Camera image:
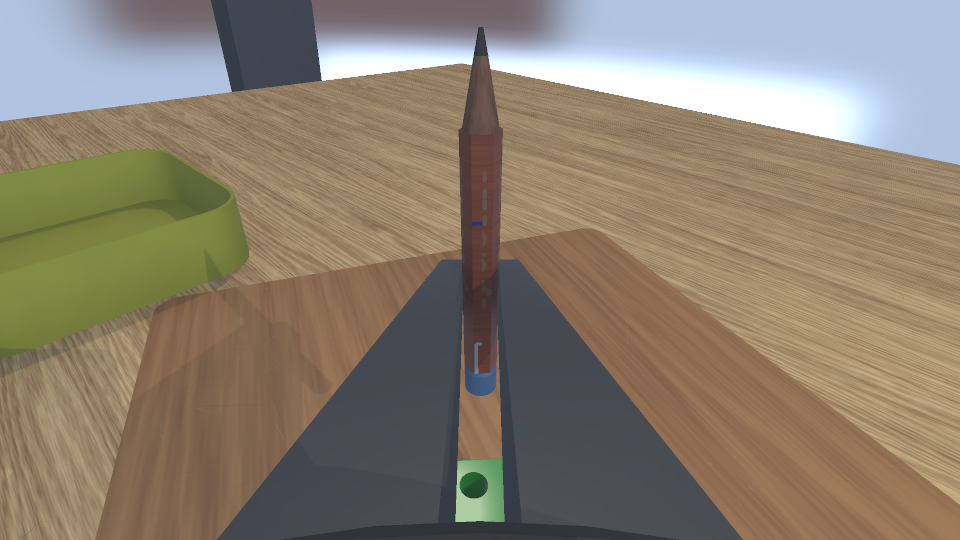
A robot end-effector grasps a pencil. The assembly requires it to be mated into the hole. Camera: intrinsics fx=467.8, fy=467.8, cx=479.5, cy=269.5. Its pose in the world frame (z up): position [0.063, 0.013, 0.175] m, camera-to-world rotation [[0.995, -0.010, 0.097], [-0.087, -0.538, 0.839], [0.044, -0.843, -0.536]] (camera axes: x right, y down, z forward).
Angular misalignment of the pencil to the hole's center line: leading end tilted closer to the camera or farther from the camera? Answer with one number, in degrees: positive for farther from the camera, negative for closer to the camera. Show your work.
If it were straight, the pencil would be seen about 44° from end-on
It's seen about 43° from end-on
Its top leans 44 - 43 = 1° closer to the camera, so its leading end points farther from the camera
So: 1
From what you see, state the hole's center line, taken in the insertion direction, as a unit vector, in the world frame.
[0.00, 0.00, -1.00]
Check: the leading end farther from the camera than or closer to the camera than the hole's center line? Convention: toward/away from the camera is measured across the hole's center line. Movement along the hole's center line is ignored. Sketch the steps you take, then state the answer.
Leading end at [480, 386], hole at [473, 484]
Gap along the axis ≈ 52.0 mm
Pushed straight in, it lands at [474, 490]
Its miss has a component of 5.6 px closer to the camera
Scale that way ≈ 2.61 px/mm
Offset = 5.6 / 2.61 = 2.1 mm
So: closer
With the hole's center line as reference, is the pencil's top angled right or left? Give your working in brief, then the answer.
Leading end at [480, 386]
50 mm back along its center line: [480, 238]
If it were straight, that would be at [489, 236]
The difference has a component of 9.0 px left
At about 4.23 px/mm, that's 9.0 / 4.23 = 2.1 mm
Its top leans asin(2.1 / 50) = 2° that way, so its leading end points right
So: left
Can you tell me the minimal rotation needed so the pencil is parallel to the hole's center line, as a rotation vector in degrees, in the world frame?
[-1, 3, 0]
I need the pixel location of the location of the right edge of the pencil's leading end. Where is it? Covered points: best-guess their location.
[492, 386]
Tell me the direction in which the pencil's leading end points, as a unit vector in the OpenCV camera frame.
[0.00, 0.83, 0.55]
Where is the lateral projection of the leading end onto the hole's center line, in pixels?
[480, 380]
